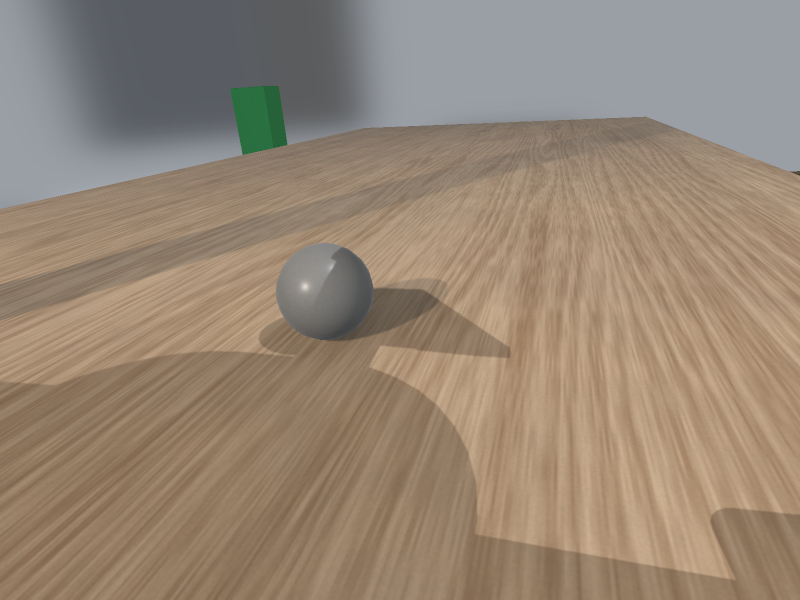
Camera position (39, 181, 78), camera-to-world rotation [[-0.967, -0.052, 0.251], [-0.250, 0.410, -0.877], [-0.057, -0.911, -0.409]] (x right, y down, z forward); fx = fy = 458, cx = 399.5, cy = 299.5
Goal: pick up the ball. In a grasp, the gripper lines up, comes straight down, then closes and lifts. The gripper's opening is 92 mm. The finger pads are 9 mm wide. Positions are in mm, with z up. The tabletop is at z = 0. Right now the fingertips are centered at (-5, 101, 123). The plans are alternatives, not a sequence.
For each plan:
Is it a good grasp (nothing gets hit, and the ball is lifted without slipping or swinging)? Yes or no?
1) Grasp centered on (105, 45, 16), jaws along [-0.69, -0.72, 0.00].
Yes
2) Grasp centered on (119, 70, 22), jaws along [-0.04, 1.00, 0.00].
No
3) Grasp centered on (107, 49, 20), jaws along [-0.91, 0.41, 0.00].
Yes
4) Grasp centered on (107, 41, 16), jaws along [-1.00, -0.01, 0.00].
Yes
